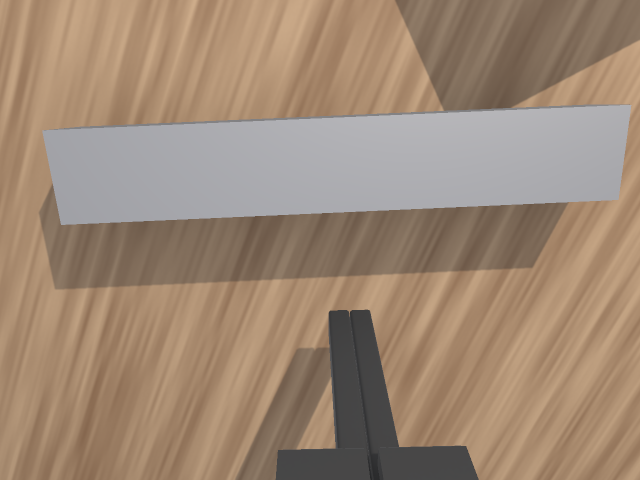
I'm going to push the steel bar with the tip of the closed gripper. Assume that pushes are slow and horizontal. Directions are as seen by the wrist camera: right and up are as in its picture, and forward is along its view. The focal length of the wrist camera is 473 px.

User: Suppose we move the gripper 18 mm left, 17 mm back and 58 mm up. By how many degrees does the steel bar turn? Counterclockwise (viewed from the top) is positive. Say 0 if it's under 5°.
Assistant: -21

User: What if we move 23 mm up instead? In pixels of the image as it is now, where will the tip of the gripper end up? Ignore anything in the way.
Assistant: (349, 242)

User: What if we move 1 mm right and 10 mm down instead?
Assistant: (353, 358)
